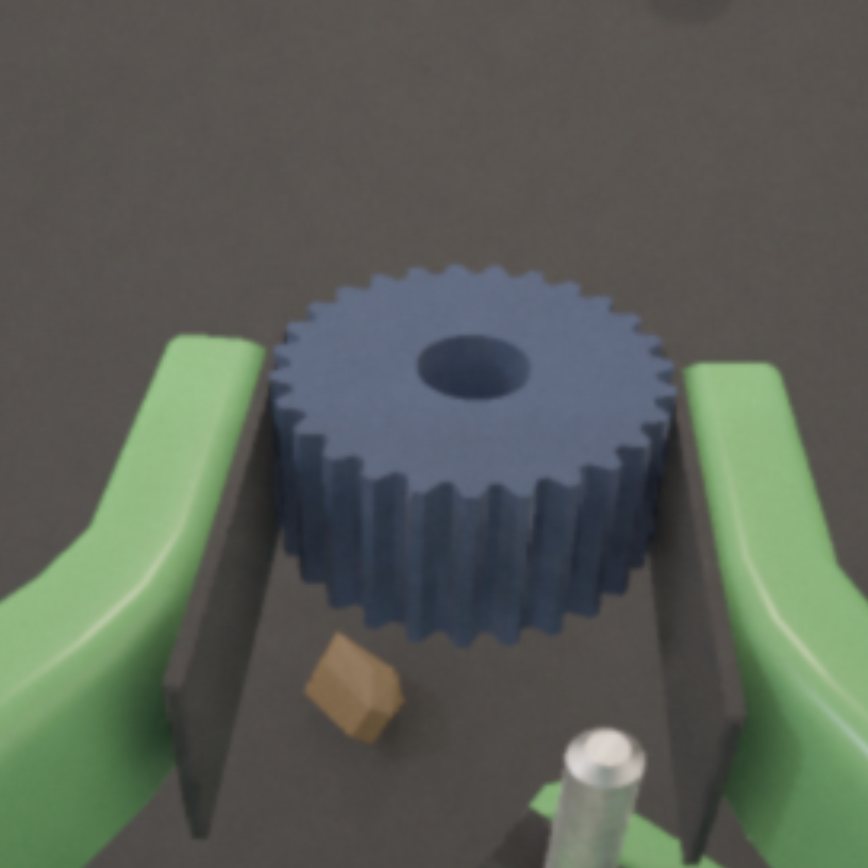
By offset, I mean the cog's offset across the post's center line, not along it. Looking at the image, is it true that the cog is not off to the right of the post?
Yes
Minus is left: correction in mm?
11.1 mm
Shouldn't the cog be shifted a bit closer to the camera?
No
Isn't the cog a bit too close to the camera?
Yes
